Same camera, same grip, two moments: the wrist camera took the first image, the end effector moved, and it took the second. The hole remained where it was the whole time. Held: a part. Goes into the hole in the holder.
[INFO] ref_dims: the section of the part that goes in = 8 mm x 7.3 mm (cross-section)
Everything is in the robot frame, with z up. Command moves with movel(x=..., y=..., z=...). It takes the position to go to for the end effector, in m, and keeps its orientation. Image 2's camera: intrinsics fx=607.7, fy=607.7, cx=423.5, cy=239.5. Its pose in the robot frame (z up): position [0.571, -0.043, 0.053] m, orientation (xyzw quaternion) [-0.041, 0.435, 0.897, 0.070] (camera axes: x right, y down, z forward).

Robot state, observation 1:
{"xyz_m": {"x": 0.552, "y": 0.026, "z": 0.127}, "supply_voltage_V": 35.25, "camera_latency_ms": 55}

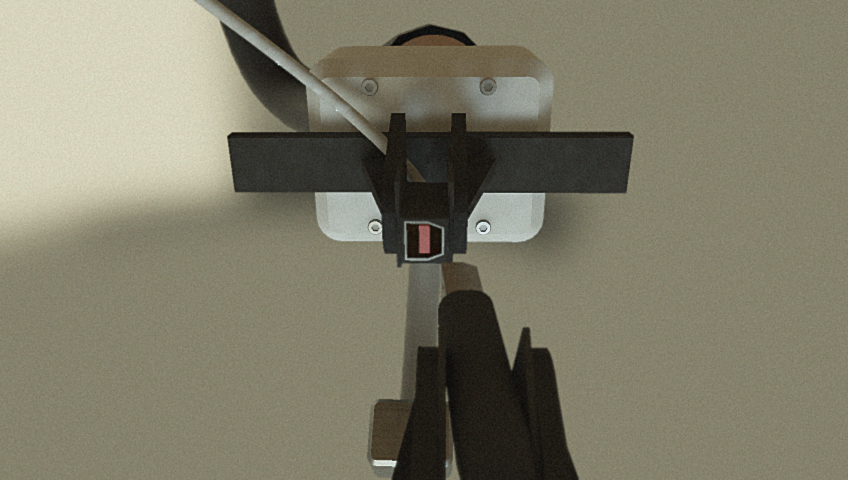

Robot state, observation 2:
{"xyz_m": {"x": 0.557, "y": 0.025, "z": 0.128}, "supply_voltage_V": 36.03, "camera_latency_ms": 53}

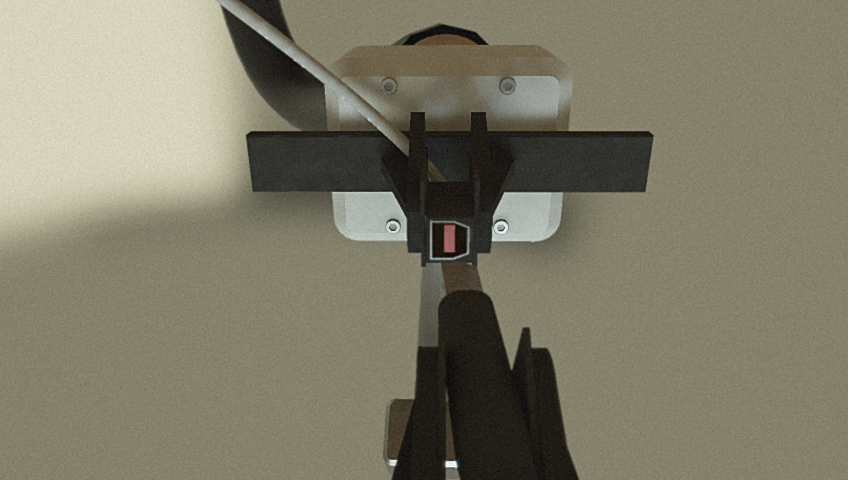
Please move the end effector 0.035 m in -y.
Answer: movel(x=0.557, y=-0.010, z=0.128)

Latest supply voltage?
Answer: 36.03 V
